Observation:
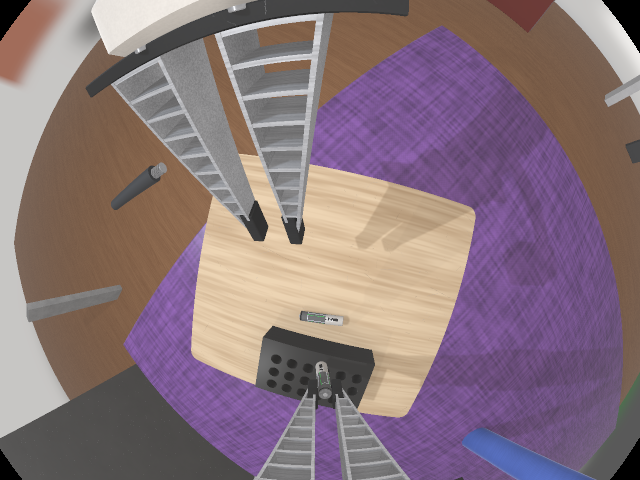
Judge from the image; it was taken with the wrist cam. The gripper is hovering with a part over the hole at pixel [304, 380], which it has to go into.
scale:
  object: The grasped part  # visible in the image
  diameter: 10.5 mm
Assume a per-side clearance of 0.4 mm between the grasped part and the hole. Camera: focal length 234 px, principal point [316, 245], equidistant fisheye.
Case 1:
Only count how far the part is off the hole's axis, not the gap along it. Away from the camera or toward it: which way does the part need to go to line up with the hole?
away

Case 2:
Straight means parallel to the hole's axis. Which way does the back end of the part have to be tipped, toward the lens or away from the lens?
Away from the lens

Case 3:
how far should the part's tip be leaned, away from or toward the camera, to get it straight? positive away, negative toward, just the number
-3°

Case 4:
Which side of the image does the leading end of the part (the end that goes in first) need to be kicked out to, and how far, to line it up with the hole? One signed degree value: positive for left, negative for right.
-10°

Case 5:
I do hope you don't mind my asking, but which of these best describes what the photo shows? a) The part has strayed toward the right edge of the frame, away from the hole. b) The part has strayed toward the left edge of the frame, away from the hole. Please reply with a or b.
a
